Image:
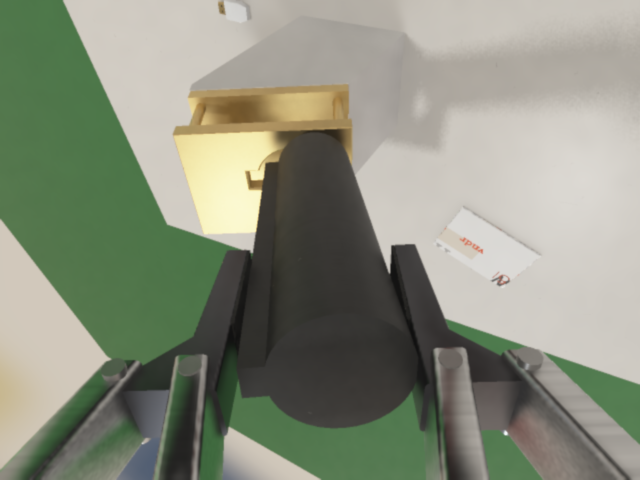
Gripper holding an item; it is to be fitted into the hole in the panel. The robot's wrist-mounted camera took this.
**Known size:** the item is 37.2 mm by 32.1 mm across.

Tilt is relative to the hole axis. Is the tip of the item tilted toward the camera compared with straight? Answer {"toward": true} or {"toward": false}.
{"toward": false}

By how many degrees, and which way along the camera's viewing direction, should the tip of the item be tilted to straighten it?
16° toward the camera

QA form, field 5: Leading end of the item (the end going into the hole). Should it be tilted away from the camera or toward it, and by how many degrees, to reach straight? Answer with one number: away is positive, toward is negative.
-16°

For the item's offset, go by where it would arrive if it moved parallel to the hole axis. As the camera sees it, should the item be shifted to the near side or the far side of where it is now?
the far side

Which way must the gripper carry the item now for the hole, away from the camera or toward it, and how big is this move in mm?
Away from the camera, 13.0 mm.

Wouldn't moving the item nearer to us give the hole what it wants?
No

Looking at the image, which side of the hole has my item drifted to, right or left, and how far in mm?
Right, 8.8 mm

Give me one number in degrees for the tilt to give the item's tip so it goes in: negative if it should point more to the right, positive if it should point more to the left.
-2°
